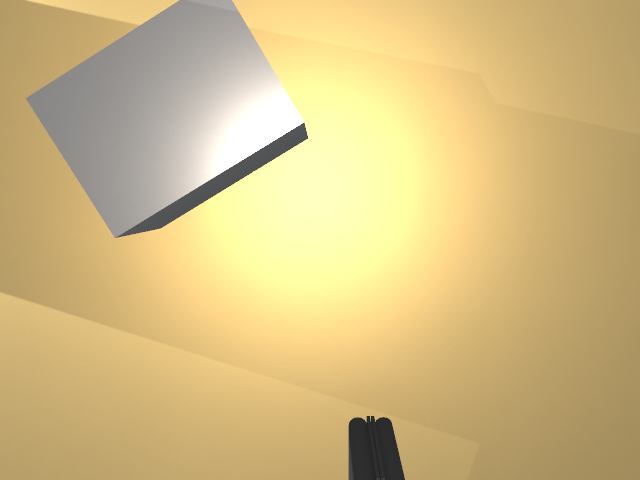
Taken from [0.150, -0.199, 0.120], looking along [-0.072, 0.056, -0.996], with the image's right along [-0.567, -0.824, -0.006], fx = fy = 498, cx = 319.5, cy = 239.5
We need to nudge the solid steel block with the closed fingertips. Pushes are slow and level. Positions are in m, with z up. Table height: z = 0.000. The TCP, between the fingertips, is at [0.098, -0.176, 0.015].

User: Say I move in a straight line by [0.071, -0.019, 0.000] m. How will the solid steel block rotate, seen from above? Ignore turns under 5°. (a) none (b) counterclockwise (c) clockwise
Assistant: b

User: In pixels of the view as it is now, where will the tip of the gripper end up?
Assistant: [254, 126]

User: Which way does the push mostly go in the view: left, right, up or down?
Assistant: up

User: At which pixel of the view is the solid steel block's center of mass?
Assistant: [185, 120]

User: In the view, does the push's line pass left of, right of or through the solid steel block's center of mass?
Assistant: Right of it
